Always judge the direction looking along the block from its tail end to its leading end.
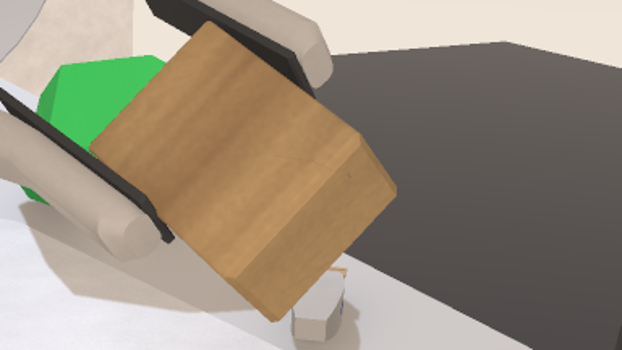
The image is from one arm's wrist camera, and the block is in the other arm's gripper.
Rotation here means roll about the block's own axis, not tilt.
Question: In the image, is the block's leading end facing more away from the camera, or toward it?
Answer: Toward
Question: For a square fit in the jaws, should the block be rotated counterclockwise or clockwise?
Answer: Counterclockwise
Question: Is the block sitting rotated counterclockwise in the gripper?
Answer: No
